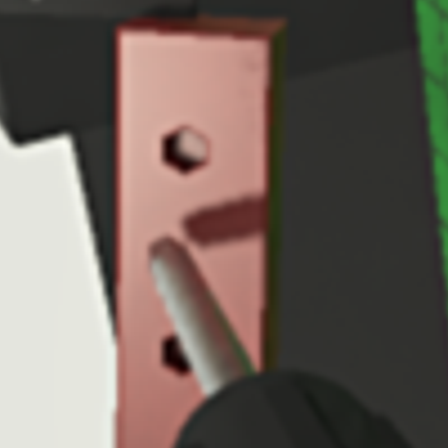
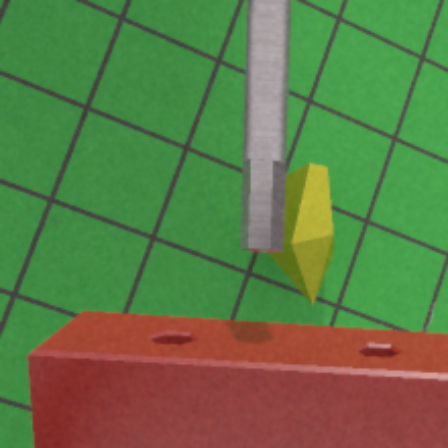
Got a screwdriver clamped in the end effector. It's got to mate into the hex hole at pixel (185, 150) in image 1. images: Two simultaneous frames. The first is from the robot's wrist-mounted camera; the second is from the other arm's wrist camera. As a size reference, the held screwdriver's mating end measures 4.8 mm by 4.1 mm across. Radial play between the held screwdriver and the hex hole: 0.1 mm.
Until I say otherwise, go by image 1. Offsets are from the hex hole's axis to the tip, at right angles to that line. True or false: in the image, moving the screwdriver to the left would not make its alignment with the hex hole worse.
False

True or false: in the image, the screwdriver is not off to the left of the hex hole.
False

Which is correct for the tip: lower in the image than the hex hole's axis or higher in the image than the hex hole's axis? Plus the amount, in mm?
10.0 mm lower

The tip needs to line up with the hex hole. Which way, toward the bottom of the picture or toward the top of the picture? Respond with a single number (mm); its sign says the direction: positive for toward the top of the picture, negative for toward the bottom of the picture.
10.0

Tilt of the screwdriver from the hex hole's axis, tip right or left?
Left

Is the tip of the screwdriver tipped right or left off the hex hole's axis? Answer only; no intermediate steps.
Left

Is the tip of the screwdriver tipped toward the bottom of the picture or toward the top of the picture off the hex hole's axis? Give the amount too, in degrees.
0.3 deg up
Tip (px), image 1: (166, 255)
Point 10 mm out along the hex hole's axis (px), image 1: (173, 163)
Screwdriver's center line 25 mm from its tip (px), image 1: (189, 301)
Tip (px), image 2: (261, 251)
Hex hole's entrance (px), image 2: (173, 337)
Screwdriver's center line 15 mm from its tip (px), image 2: (265, 115)
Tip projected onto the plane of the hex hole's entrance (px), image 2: (260, 344)
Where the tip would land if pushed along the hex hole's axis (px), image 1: (178, 237)

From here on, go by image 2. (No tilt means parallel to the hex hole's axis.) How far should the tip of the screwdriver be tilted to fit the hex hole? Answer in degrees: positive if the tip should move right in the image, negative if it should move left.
+1.8°
